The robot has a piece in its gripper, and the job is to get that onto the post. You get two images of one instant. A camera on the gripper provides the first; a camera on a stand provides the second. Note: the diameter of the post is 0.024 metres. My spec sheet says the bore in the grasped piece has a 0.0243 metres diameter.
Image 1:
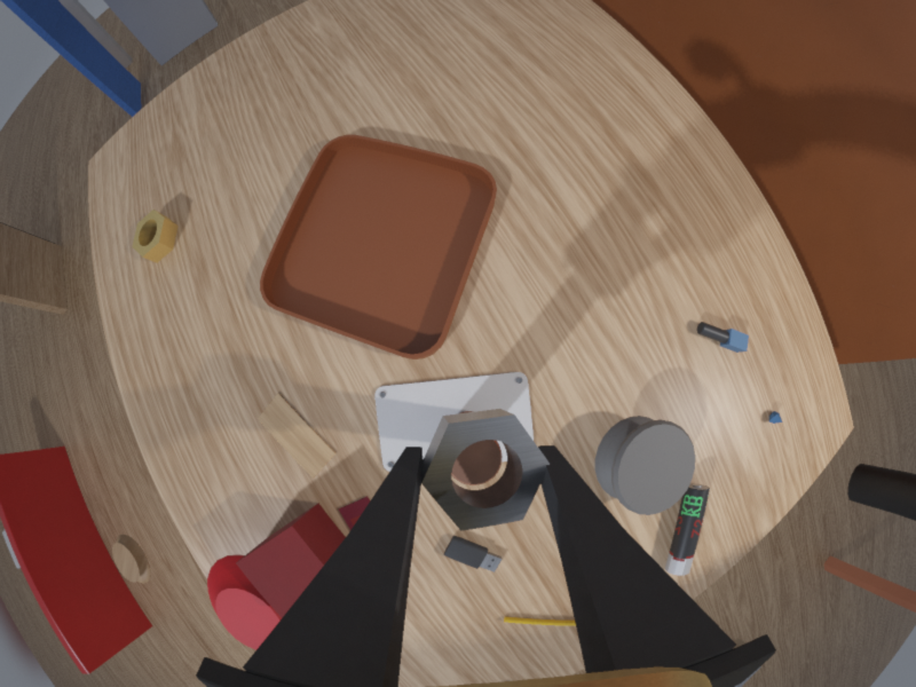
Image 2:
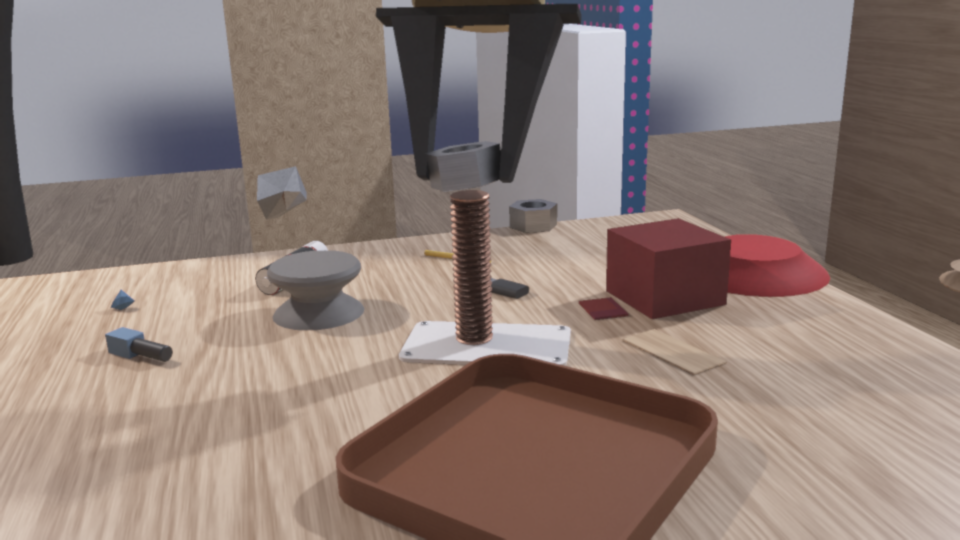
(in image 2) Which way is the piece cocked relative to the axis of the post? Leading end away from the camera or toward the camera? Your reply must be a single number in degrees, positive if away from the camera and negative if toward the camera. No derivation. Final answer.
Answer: -4
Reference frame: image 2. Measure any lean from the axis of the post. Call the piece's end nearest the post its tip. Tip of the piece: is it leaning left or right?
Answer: Right.
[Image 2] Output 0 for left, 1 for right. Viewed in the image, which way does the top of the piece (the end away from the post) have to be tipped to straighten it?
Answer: 1
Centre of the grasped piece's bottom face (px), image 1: (476, 460)
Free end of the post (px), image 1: (474, 458)
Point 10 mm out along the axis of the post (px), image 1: (475, 464)
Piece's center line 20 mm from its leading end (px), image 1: (487, 474)
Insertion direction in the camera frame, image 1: [0.00, 0.08, 1.00]
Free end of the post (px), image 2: (469, 194)
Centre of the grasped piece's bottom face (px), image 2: (467, 183)
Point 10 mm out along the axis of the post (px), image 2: (469, 177)
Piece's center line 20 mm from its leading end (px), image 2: (462, 149)
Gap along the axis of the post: 6.9 mm
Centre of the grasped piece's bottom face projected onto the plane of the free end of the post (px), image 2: (468, 194)
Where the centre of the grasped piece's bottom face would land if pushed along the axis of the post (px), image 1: (475, 456)
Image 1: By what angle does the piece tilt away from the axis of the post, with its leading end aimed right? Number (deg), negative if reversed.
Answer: -8
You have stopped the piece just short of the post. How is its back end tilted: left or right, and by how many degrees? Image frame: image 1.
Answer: Right, 8°
